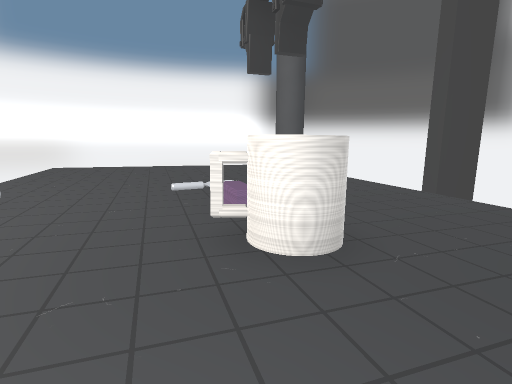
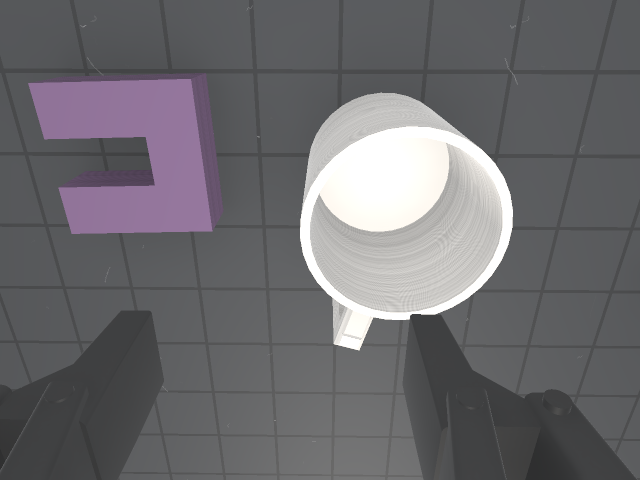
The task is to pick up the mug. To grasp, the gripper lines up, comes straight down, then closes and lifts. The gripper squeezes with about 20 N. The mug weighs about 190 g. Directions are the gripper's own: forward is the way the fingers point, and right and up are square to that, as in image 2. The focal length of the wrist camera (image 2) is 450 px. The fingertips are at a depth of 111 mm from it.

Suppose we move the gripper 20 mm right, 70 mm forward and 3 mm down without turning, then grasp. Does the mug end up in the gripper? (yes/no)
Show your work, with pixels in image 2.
Open fingertips: [270, 239] and [427, 241]
Their height above the table: 69 mm
Way in: clear.
The fingers overlap it by 12 mm from their tips.
Width at the pads: 8 mm
Once gripped, the pads press on it about 5° from head-on.
Weight: about 190 g
Center of mass: [384, 202], 33 mm horizontally from the middle of where it's gripped
The pads can hold that.
Answer: yes
